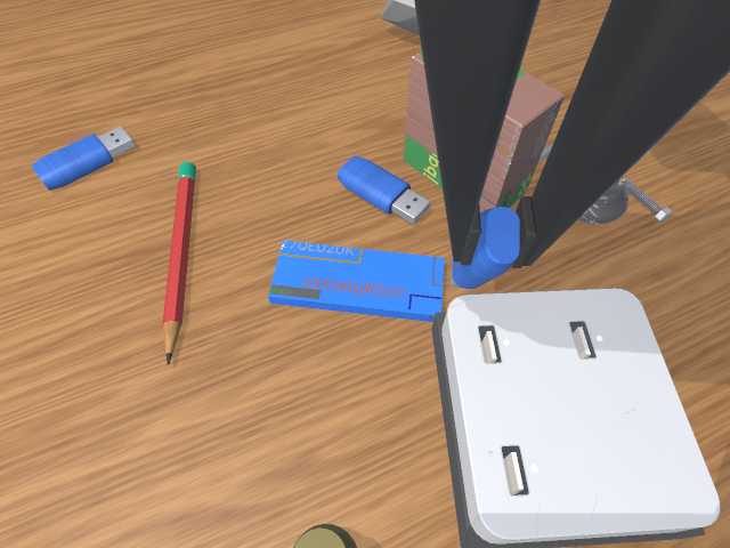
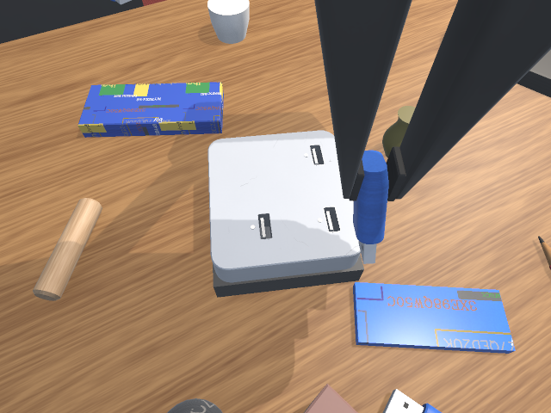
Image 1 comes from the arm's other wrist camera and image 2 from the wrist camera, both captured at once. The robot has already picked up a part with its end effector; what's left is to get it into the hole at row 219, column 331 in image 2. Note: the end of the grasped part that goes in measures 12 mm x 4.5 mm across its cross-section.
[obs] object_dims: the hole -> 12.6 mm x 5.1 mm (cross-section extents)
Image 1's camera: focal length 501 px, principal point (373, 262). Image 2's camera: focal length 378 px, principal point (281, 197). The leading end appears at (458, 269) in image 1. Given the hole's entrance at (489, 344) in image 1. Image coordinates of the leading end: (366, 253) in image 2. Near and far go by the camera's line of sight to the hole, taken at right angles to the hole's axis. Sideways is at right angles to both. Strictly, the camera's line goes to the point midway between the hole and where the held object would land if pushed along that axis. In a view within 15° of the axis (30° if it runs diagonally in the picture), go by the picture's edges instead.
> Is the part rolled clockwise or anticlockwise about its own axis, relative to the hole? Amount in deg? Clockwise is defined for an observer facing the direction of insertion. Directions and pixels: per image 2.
Clockwise, 7 degrees

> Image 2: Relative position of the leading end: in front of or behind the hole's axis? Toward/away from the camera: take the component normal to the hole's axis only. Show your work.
Image 2: leading end at (366, 253), hole at (331, 219)
Image 1: leading end at (458, 269), hole at (489, 344)
Let g be the gap along the axis, d the offset away from image 2's camera, and s the offset to the right in image 2
s ≈ 18.0 mm
In image 2 it looks -9.6 mm out along the axis: 0.52 g + 0.85 d - 0.09 s = -9.6
In image 1 it looks 16.7 mm out along the axis: 0.46 g - 0.88 d - 0.07 s = 16.7
Solving: g = 9.7 mm, d = -15.3 mm
So: In front

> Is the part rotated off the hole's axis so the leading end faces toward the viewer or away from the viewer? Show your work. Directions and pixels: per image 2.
If it were straight, the part would be seen about 28° from end-on
It's seen about 46° from end-on
Its upper end leans 46 - 28 = 18° away from the viewer, so its leading end points toward the viewer
So: Toward

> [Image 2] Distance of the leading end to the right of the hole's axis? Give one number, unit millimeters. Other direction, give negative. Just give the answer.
18.0

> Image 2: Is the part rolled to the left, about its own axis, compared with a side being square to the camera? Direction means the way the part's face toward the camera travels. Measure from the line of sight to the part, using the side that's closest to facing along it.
No

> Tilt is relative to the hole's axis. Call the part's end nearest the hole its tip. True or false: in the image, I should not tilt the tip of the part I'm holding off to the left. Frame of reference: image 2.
False
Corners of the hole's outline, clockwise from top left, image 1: (478, 326), (493, 325), (501, 362), (485, 363)
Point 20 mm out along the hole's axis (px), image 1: (504, 314)
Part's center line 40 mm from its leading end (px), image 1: (500, 237)
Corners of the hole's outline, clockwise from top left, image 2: (323, 207), (334, 206), (340, 231), (328, 232)
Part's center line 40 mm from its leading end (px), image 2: (371, 165)
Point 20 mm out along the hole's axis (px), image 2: (338, 194)
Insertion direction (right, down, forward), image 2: [-0.02, 0.55, 0.84]
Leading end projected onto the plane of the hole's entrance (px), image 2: (361, 263)
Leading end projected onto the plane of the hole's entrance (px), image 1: (453, 284)
